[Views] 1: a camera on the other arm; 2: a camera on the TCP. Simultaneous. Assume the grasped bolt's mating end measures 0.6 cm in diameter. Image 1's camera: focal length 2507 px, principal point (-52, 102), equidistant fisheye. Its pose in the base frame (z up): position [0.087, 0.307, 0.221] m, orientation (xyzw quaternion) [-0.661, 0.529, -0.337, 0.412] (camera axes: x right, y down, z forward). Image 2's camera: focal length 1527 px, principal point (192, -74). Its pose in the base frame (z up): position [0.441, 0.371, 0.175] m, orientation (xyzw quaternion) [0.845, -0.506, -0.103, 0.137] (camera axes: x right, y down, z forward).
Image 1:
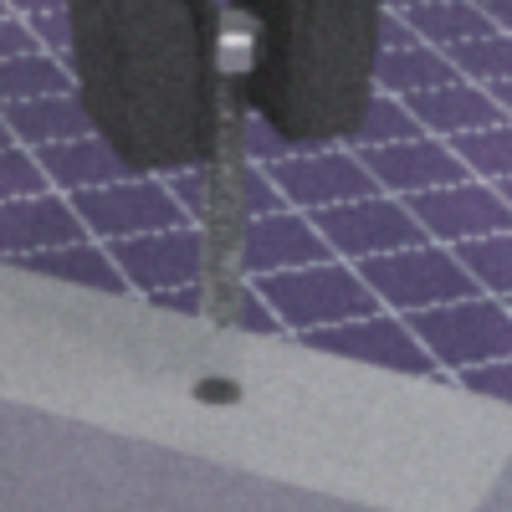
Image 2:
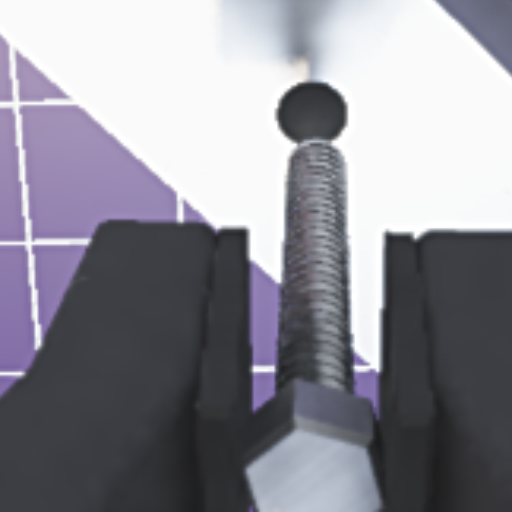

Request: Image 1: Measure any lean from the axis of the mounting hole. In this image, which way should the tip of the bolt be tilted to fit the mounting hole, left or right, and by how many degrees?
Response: Left, 2 degrees
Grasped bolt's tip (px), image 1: (221, 319)
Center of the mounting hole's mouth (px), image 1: (217, 391)
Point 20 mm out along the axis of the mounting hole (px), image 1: (226, 265)
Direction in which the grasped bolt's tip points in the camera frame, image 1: [0.03, 0.90, 0.44]
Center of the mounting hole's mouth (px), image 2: (312, 114)
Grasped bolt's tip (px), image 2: (316, 165)
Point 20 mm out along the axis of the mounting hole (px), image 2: (320, 216)
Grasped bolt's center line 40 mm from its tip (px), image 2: (314, 444)
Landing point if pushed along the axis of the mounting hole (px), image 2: (312, 110)
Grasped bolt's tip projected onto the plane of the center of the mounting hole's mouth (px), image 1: (216, 389)
